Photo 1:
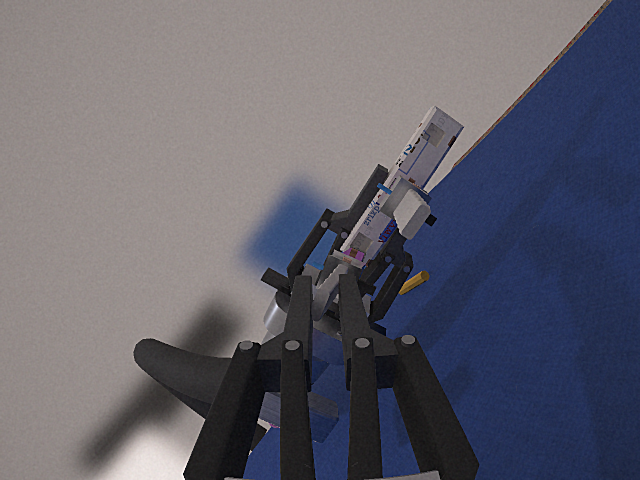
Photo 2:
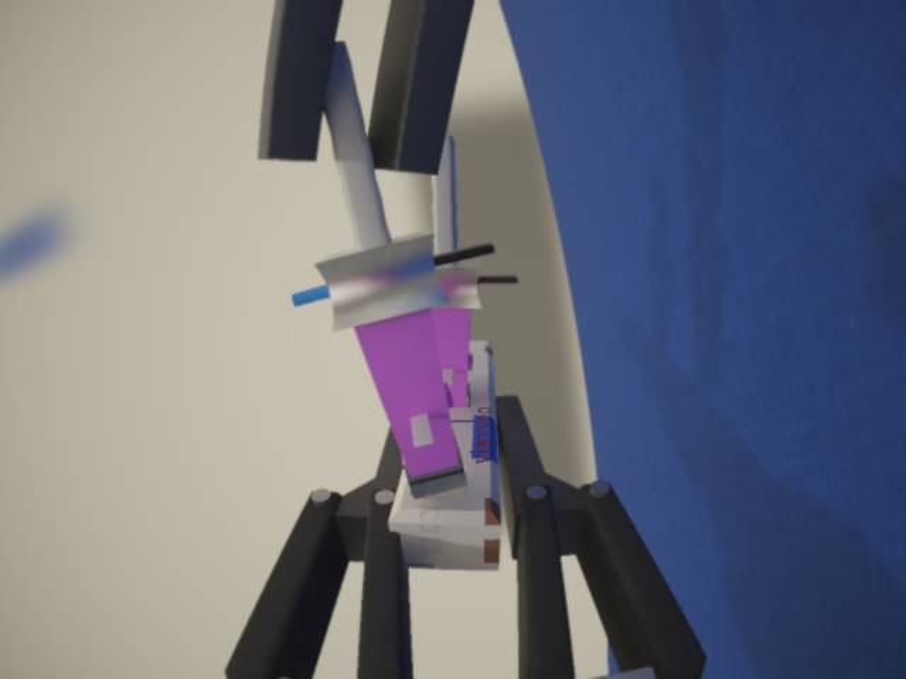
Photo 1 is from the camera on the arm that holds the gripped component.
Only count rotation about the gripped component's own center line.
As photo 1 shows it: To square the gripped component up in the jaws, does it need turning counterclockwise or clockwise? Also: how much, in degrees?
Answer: counterclockwise, 22°
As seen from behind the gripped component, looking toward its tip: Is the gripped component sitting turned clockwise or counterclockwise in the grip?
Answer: clockwise
